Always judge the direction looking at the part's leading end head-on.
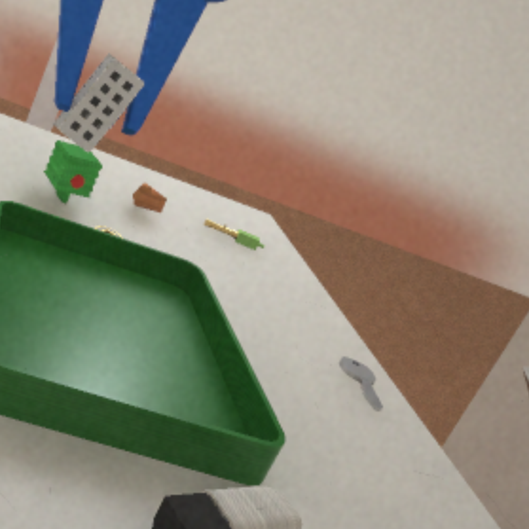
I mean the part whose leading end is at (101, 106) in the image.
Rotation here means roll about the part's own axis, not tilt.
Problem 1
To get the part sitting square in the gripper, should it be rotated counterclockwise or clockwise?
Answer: Counterclockwise
